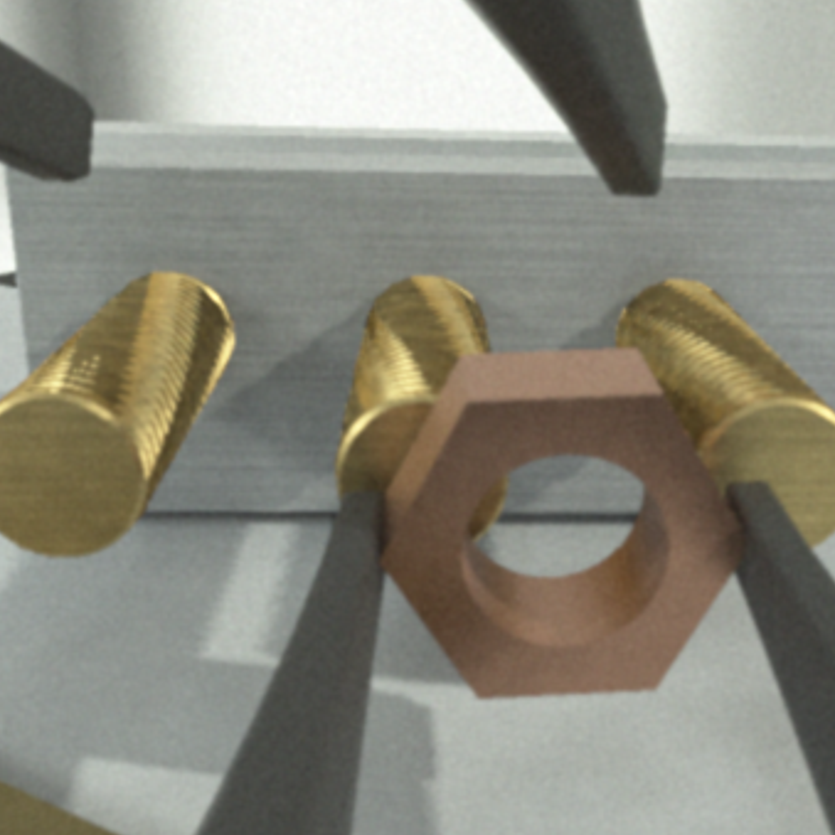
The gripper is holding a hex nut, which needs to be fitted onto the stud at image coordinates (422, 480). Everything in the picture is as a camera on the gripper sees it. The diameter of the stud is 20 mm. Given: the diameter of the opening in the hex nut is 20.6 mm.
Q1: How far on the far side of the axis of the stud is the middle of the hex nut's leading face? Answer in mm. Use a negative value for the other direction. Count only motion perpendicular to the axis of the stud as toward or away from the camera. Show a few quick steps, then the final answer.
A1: Leading end at (550, 492), stud at (422, 480)
Gap along the axis ≈ 1.7 mm
Pushed straight on, it lands at (549, 487)
Its miss has a component of 20.0 px away from the camera
Scale that way ≈ 8.5 px/mm
Offset = 20.0 / 8.5 = 2.4 mm
Answer: 2.4

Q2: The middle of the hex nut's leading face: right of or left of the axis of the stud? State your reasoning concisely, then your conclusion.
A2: Leading end at (550, 492), stud at (422, 480)
Gap along the axis ≈ 1.7 mm
Pushed straight on, it lands at (549, 487)
Its miss has a component of 125.5 px right
Scale that way ≈ 9.0 px/mm
Offset = 125.5 / 9.0 = 13.9 mm
Answer: Right
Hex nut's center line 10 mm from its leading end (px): (559, 526)
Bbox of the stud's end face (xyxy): [340, 402, 503, 555]
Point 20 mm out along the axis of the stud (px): (420, 548)
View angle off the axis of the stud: 19 degrees
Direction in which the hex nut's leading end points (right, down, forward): [-0.06, -0.40, 0.91]
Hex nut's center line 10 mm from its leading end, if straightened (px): (558, 524)
